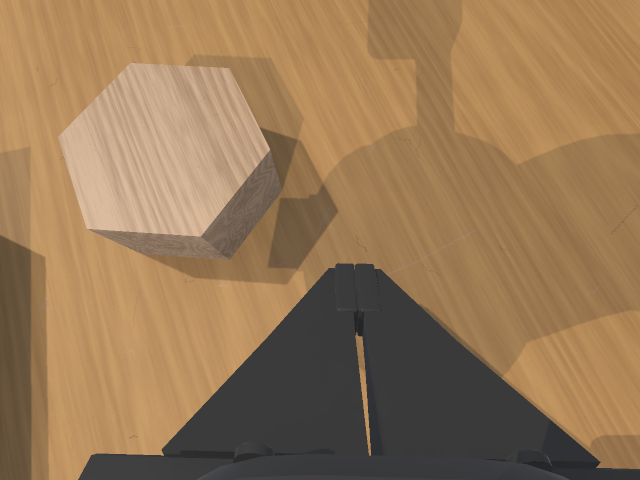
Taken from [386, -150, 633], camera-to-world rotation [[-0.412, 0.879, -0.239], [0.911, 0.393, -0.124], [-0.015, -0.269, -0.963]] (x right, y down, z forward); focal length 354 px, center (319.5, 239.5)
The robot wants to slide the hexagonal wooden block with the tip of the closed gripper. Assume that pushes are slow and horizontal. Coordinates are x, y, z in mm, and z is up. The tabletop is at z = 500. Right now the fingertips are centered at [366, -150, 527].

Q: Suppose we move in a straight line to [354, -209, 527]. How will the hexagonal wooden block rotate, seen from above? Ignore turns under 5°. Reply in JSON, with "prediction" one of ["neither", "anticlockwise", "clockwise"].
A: {"prediction": "neither"}

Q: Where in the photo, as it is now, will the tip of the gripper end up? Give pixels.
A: [202, 170]

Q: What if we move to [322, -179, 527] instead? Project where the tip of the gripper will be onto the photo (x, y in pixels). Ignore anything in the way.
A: [324, 125]

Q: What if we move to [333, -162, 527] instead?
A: [357, 169]
